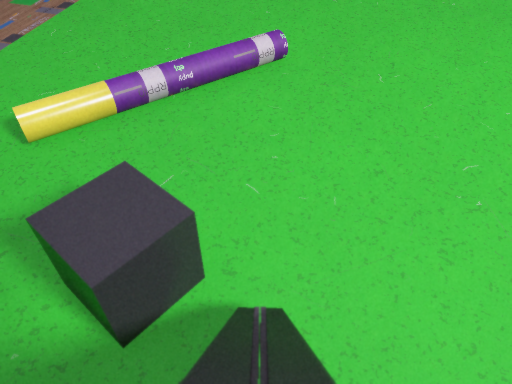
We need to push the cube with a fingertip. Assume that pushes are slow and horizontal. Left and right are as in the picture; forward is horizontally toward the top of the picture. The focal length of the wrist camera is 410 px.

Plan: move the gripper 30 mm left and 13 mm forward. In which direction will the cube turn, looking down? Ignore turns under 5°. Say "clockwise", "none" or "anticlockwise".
none
